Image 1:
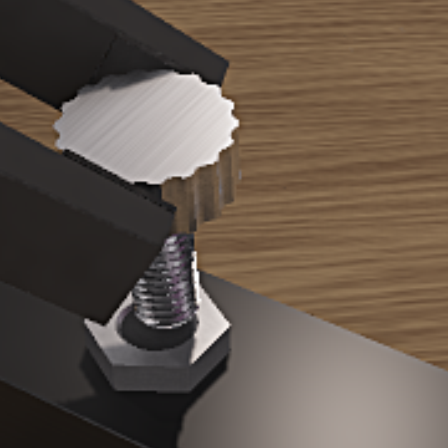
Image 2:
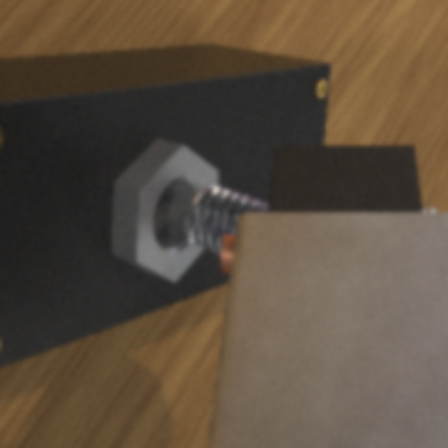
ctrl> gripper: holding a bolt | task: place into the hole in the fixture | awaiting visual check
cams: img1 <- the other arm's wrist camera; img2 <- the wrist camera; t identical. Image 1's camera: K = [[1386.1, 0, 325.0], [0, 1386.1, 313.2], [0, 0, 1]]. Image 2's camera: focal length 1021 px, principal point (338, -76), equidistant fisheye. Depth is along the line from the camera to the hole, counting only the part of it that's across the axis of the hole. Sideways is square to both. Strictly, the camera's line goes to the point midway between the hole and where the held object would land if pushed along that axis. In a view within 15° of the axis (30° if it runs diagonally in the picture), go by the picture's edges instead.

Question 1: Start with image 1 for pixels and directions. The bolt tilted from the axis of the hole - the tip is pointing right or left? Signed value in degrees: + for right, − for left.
+2
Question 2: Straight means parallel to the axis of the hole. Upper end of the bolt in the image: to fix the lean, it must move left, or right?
right
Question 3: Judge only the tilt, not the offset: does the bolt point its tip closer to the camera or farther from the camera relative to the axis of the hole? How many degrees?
6° farther
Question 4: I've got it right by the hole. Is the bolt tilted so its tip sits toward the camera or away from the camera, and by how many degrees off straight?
Tip away from the camera, 6°
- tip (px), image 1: (167, 306)
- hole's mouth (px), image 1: (157, 323)
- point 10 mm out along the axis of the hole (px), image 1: (154, 280)
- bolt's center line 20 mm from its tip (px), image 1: (157, 224)
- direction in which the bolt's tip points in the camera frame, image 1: [0.00, 0.68, 0.73]
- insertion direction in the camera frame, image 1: [-0.03, 0.76, 0.65]
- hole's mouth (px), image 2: (178, 214)
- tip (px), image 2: (203, 213)
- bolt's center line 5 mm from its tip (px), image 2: (225, 222)
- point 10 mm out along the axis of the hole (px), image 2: (222, 227)
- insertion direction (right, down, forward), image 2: [-0.86, -0.07, 0.50]
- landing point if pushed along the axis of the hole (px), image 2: (185, 208)
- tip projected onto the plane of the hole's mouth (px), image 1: (168, 324)
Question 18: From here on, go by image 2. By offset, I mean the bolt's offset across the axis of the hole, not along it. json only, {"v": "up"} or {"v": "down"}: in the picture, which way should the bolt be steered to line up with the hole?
{"v": "down"}
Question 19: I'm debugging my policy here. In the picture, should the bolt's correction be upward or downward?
Downward
